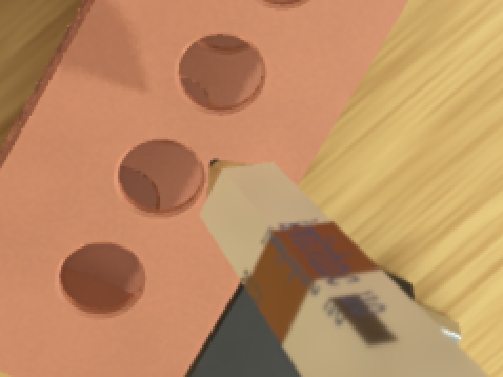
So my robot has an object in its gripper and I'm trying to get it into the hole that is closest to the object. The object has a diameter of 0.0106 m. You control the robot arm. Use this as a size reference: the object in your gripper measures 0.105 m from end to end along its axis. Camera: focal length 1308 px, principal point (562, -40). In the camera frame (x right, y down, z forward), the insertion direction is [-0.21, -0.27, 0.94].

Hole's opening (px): (220, 73)
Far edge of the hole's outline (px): (216, 111)
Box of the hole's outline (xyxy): [178, 35, 261, 111]
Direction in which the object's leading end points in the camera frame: [-0.40, -0.06, 0.91]
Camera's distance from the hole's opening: 18.7 cm
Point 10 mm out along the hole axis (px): (217, 101)
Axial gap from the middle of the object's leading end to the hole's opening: 21.0 mm
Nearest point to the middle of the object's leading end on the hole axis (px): (213, 135)
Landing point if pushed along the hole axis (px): (220, 99)
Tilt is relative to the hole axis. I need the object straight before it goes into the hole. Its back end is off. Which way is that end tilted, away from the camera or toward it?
Toward the camera.
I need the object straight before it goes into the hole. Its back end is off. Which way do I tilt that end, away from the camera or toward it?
Away from the camera.
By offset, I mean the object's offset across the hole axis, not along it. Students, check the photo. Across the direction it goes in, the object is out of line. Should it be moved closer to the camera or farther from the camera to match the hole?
Closer
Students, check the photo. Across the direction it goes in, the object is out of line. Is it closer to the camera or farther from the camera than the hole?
Farther
